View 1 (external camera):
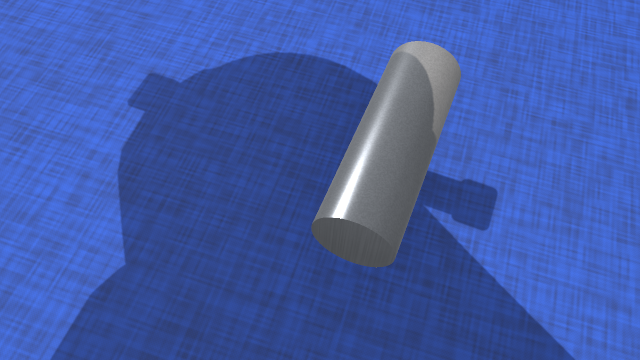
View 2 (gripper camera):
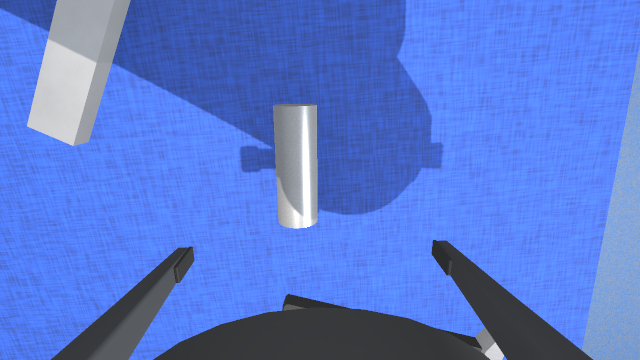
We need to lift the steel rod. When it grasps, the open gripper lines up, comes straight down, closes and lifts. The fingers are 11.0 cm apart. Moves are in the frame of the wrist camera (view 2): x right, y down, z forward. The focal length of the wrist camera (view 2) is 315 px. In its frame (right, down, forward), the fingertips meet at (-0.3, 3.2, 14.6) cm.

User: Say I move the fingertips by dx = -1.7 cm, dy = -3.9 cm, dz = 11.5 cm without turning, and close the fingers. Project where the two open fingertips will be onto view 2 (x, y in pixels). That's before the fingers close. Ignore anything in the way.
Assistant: (229, 173) and (362, 170)

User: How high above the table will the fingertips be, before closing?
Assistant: 3.6 cm

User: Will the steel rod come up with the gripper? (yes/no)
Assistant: no

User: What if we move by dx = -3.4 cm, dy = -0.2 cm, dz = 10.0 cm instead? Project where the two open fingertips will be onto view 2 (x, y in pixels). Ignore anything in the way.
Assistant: (201, 220) and (343, 216)

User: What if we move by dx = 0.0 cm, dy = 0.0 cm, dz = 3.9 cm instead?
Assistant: (220, 237) and (408, 232)

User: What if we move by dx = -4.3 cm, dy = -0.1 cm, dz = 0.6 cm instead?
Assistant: (107, 249) and (338, 243)
